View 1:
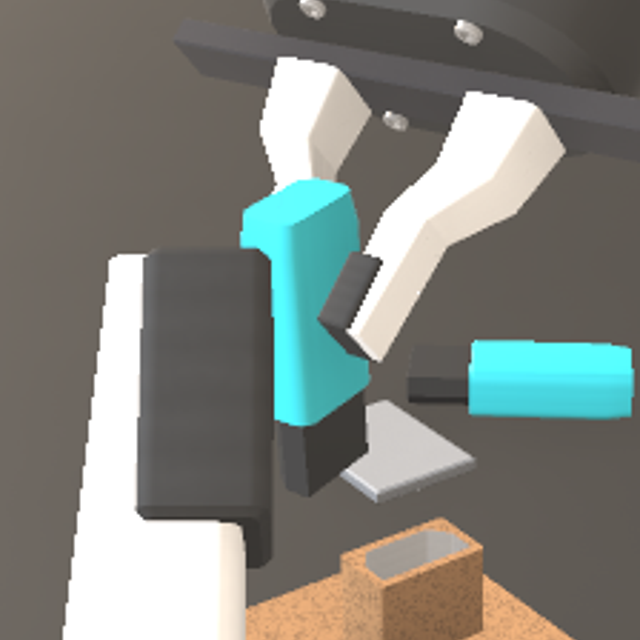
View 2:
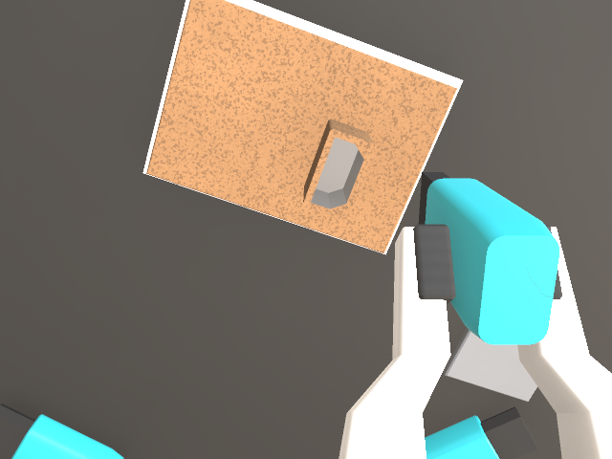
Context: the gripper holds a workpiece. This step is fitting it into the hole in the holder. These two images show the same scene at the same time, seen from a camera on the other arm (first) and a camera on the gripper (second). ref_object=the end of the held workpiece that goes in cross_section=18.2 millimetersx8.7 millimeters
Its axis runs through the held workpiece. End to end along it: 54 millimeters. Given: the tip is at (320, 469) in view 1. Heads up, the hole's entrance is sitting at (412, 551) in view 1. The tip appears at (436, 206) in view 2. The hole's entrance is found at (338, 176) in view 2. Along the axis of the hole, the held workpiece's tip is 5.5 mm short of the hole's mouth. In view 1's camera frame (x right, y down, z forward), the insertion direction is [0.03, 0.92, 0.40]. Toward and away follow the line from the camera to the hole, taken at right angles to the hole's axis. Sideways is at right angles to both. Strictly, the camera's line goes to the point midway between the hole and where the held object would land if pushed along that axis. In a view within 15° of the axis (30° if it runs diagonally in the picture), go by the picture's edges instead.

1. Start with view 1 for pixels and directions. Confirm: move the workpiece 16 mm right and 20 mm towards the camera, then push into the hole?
No. Swing the workpiece's tail end 3 deg right and 2 deg away from the camera, pivoting on its tip. Turn it 19 deg clockwise, as seen from its tail end. Then make that move, and slide it straight in.
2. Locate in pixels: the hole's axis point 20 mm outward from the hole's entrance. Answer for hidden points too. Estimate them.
(410, 451)
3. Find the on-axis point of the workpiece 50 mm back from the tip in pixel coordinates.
(299, 223)
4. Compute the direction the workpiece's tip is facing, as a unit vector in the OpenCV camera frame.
[0.08, 0.90, 0.43]
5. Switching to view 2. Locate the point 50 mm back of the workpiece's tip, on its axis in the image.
(508, 281)
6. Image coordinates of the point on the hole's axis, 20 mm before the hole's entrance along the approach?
(343, 198)
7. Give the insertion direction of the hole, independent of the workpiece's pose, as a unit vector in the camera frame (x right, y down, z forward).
[0.01, -0.35, 0.94]
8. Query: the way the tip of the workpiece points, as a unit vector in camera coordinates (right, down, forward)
[0.00, -0.29, 0.96]
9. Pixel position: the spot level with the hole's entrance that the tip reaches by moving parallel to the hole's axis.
(431, 200)
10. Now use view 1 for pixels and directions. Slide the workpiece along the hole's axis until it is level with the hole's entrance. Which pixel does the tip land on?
(321, 494)
